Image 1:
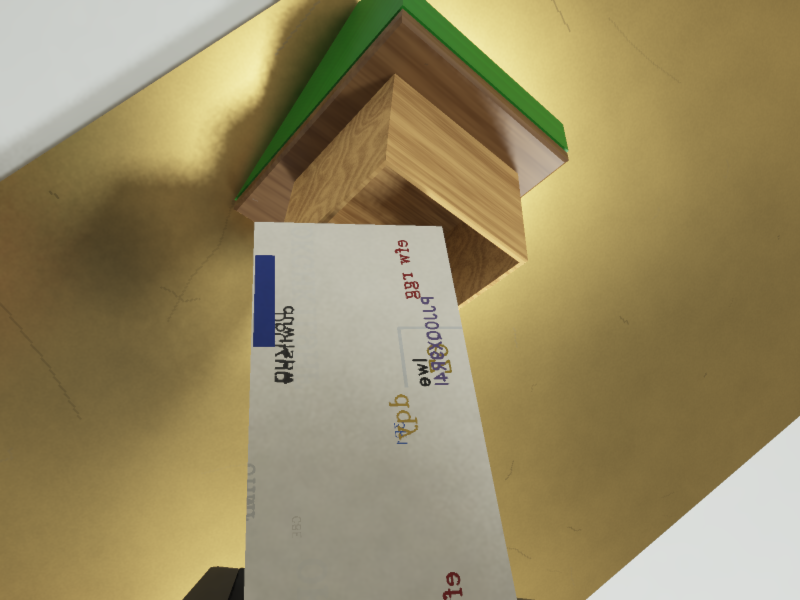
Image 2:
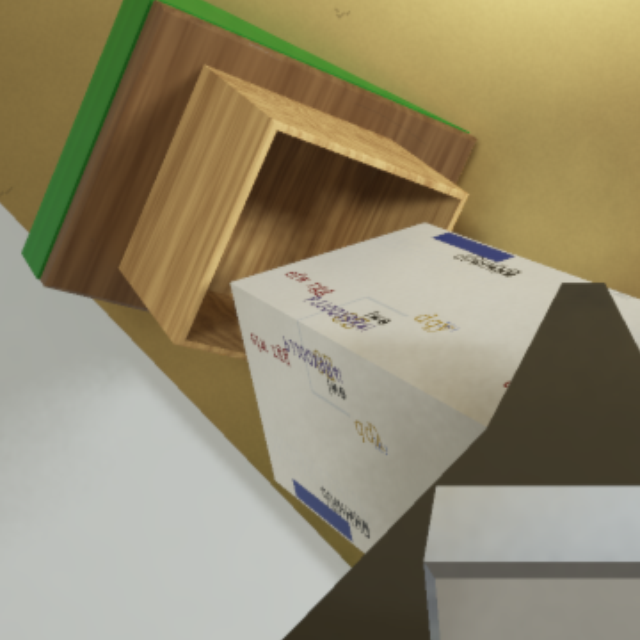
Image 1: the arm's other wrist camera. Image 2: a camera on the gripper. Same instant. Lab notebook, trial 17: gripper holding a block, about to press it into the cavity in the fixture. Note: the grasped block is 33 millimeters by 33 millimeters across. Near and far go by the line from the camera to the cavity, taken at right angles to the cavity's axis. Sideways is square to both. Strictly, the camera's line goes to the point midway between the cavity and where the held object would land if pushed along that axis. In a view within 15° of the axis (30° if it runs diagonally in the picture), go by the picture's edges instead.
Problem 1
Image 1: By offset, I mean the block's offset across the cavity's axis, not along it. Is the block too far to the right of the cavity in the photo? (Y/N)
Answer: N
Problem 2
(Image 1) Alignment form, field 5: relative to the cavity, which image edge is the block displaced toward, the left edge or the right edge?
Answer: Left edge
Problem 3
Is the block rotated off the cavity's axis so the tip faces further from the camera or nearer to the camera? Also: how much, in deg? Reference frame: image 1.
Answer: nearer, 5°
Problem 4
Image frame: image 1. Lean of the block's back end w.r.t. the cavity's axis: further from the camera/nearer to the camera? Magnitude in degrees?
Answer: further, 5°
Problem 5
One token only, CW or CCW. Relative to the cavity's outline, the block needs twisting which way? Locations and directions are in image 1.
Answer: CW
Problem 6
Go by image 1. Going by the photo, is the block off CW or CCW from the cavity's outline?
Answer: It's off 32° CCW.
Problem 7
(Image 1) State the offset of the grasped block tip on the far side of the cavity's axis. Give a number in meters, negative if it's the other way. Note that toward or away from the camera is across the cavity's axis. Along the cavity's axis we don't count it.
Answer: -0.002
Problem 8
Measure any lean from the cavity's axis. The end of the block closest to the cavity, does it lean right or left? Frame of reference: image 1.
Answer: It leans left.
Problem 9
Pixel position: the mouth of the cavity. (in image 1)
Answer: (397, 265)
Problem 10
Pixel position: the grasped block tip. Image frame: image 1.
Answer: (343, 283)
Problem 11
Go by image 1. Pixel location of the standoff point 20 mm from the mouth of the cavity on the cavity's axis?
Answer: (392, 339)
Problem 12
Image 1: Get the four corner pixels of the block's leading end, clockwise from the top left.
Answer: (254, 221), (441, 226), (412, 332), (257, 333)
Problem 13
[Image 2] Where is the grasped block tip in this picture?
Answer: (350, 349)
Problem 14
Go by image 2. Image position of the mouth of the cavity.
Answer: (329, 266)
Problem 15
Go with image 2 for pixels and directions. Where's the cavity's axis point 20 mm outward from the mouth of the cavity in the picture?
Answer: (385, 319)
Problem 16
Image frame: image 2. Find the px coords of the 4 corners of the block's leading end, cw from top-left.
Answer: (229, 282), (424, 222), (454, 407), (275, 480)
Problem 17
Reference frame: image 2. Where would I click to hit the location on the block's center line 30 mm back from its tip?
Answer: (451, 406)
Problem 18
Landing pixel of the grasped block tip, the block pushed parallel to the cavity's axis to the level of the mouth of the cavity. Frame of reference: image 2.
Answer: (328, 326)
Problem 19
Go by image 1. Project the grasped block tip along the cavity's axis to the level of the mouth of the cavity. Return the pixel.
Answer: (347, 253)
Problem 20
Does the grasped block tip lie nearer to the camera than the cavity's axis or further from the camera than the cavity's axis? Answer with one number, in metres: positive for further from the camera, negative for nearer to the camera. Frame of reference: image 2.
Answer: 0.008
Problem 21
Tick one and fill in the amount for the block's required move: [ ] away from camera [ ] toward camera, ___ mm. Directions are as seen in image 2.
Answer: Toward camera, 8 mm
